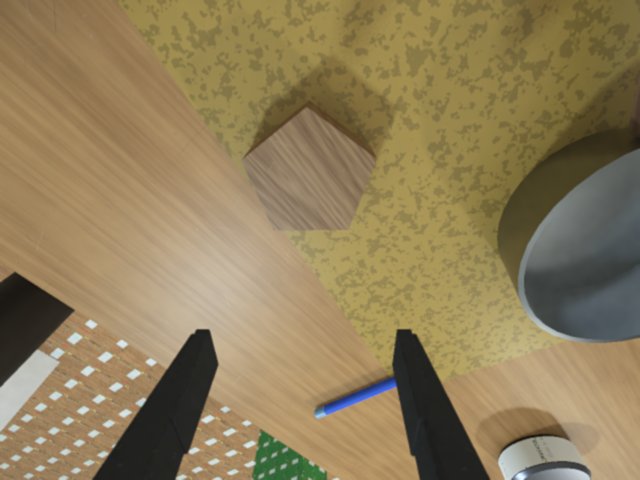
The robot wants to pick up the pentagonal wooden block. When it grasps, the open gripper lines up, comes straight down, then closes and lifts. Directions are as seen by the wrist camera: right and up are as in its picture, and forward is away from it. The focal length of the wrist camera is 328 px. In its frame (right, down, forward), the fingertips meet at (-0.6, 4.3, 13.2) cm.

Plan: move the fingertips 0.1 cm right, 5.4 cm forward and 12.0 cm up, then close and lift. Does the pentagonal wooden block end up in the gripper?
No

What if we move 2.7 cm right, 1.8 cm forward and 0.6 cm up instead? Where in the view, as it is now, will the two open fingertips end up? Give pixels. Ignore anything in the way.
(286, 321) and (444, 321)

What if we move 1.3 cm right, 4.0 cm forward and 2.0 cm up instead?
(264, 283) and (401, 283)
